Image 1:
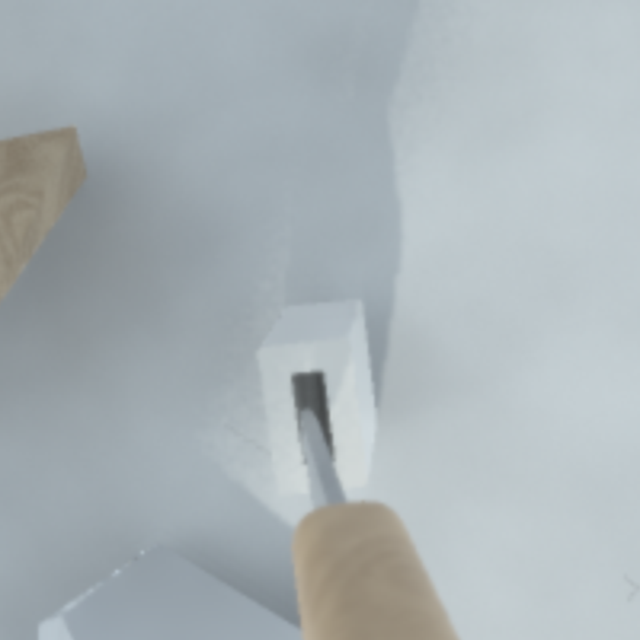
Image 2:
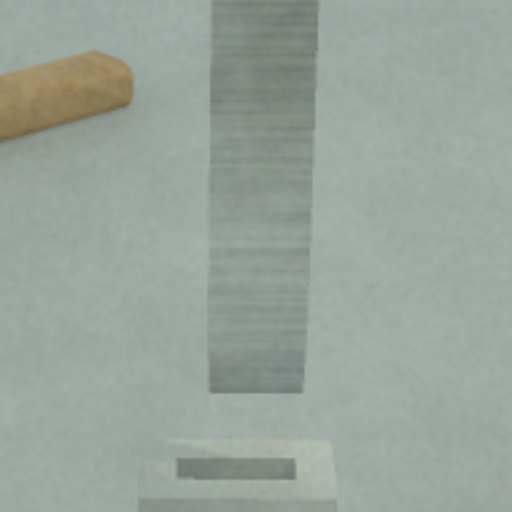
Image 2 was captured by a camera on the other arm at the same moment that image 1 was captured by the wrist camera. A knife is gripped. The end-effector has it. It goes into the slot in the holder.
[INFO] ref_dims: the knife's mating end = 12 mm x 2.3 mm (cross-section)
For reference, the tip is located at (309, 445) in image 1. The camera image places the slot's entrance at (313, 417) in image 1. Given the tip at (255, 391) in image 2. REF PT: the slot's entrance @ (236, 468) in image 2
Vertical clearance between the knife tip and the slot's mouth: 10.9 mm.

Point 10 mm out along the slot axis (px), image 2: (237, 398)
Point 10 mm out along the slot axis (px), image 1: (308, 430)
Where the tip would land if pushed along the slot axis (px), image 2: (253, 468)
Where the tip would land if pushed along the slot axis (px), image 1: (314, 430)
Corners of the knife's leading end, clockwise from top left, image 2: (209, 389), (302, 390), (302, 393), (208, 392)
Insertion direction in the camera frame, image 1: [0.01, -0.27, 0.96]

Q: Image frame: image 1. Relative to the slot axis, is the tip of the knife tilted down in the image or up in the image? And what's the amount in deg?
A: Down, 0.7 degrees

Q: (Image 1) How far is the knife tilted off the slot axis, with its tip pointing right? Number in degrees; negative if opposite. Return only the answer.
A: -7.8

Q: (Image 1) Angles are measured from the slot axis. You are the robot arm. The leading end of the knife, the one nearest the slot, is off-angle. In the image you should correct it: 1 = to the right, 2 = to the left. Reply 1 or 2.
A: 1
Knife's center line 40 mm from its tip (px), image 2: (263, 61)

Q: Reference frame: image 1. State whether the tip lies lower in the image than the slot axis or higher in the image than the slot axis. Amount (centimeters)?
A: Lower, 0.22 cm

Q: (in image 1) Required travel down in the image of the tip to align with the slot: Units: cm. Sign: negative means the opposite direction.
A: -0.22

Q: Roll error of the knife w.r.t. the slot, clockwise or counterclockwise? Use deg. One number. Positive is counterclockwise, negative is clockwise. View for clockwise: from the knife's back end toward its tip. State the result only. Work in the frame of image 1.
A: -0.7
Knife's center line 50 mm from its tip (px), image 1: (335, 528)
